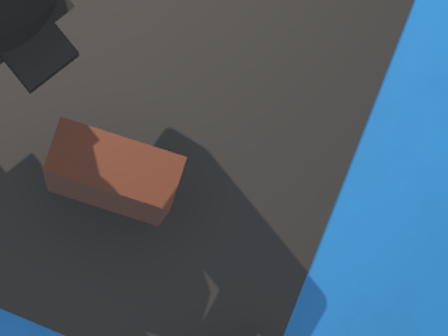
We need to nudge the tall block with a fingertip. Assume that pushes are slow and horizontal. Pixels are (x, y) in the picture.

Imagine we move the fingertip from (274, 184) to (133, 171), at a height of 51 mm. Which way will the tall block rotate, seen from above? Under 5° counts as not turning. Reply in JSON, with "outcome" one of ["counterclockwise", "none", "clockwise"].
{"outcome": "none"}
